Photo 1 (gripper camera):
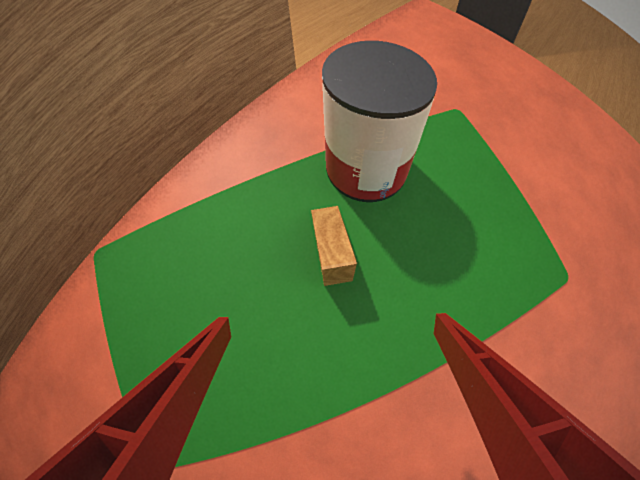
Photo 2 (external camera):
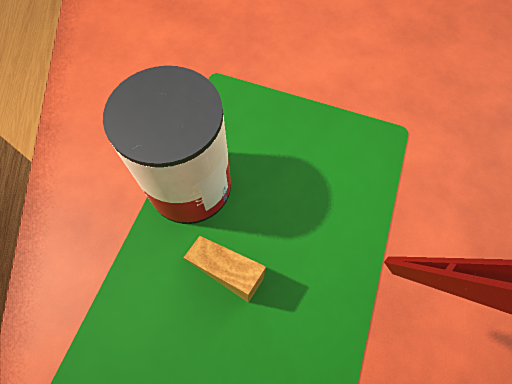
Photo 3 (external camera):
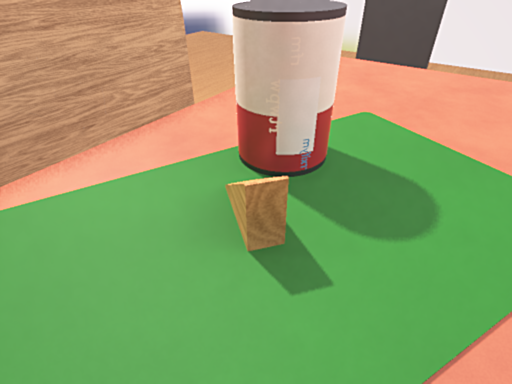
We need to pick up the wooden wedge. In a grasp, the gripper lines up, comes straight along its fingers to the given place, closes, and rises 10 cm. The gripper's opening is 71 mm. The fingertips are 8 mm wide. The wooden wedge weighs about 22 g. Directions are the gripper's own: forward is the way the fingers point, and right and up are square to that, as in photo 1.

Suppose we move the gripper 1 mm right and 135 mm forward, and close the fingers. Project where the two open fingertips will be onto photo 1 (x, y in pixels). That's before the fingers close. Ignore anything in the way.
[283, 237] and [380, 235]

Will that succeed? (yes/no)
yes

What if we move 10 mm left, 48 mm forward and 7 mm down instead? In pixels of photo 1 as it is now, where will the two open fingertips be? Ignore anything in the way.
[238, 292] and [383, 290]

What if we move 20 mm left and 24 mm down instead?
[190, 376] and [373, 381]

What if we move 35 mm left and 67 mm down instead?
[183, 442] and [334, 454]

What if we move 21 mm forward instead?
[244, 302] and [419, 299]

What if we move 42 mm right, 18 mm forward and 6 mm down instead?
[349, 319] and [510, 309]

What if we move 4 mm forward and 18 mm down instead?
[238, 361] and [425, 358]

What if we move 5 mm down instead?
[230, 338] and [432, 335]

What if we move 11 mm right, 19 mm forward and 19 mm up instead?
[266, 259] and [451, 255]
